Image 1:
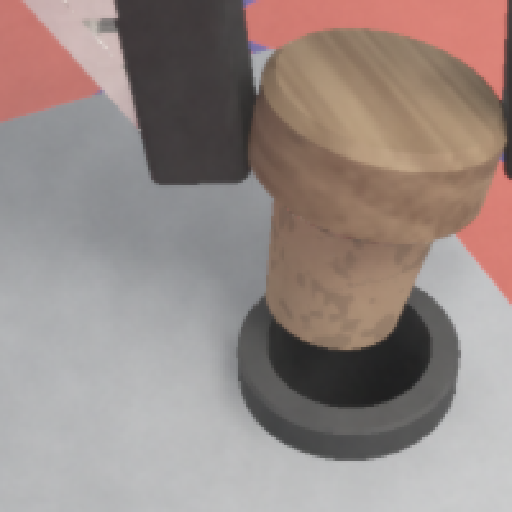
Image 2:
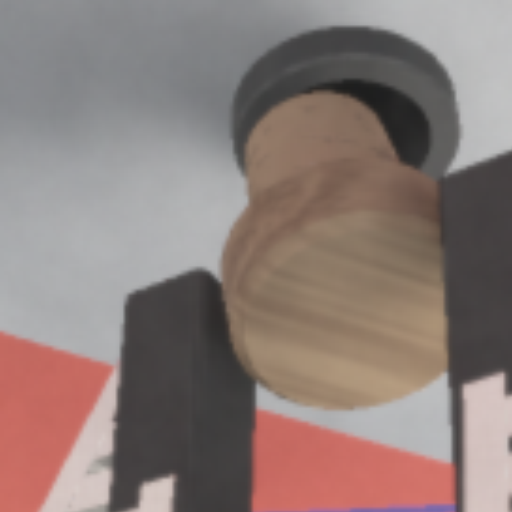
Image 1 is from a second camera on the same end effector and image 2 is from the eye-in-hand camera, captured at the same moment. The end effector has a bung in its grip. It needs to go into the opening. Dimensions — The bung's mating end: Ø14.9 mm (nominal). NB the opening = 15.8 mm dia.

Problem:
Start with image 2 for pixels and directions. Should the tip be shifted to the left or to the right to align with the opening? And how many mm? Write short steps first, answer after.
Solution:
Tip at (315, 152), opening at (347, 143)
Gap along the axis ≈ 2.6 mm
Pushed straight in, it lands at (314, 132)
Its miss has a component of 32.0 px to the left
Scale that way ≈ 10.8 px/mm
Offset = 32.0 / 10.8 = 3.0 mm
Answer: 3.0 mm right
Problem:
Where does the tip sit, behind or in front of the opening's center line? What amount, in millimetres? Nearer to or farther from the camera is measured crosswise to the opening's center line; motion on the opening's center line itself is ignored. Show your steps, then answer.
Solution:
Image 2: tip at (315, 152), opening at (347, 143)
Image 1: tip at (332, 300), opening at (349, 342)
Let g be the gap along the axis, d the offset away from image 2's camera, and s the offset to the right in image 2
s ≈ -3.0 mm
In image 2 it looks 0.5 mm out along the axis: 0.69 g + 0.73 d + 0.01 s = 0.5
In image 1 it looks 3.9 mm out along the axis: 0.67 g - 0.66 d - 0.35 s = 3.9
Solving: g = 2.6 mm, d = -1.7 mm
Answer: 1.7 mm in front
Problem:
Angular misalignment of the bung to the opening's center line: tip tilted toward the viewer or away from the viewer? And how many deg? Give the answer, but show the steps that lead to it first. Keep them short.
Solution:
If it were straight, the bung would be seen about 44° from end-on
It's seen about 36° from end-on
Its rear end leans 44 - 36 = 8° toward the viewer, so its tip points away from the viewer
Answer: 8° away
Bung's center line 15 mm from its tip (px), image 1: (366, 173)
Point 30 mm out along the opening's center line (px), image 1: (365, 77)
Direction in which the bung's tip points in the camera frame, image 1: [-0.26, 0.67, 0.69]
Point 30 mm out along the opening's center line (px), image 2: (373, 399)
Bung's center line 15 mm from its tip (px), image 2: (343, 253)
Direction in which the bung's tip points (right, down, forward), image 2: [-0.16, -0.63, 0.76]
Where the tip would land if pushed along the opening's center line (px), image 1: (331, 319)
